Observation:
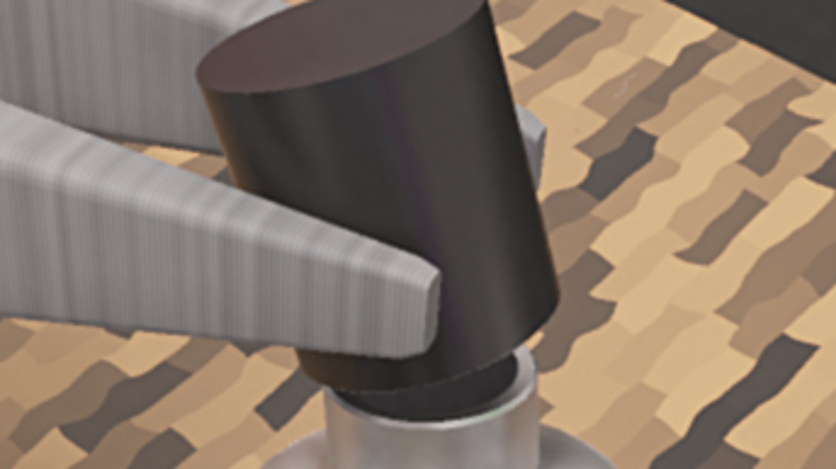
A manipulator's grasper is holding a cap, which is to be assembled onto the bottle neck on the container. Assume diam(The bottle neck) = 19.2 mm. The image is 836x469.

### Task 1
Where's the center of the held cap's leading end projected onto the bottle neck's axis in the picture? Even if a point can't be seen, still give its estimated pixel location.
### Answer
(428, 322)
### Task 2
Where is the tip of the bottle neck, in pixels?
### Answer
(430, 367)
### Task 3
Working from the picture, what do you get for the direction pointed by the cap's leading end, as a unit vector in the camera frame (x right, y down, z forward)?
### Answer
[0.24, 0.79, 0.56]
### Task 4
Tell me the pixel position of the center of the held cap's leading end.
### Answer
(429, 322)
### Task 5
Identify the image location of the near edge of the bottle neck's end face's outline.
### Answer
(432, 425)
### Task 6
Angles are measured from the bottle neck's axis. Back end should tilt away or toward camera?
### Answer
toward
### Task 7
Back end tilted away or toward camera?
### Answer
away
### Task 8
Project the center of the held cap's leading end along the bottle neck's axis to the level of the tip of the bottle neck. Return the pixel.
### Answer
(430, 367)
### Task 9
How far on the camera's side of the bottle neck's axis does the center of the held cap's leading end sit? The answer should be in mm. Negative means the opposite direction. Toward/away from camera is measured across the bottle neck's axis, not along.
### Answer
0.1
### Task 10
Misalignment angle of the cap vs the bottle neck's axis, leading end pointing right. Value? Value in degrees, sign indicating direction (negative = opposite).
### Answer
14
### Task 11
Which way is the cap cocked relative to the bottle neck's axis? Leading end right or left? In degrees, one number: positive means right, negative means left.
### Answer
14
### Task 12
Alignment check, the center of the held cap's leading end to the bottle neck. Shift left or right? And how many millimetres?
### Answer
left, 0.1 mm
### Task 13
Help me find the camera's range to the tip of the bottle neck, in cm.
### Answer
14.7 cm
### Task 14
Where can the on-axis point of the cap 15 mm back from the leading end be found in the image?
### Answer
(379, 160)
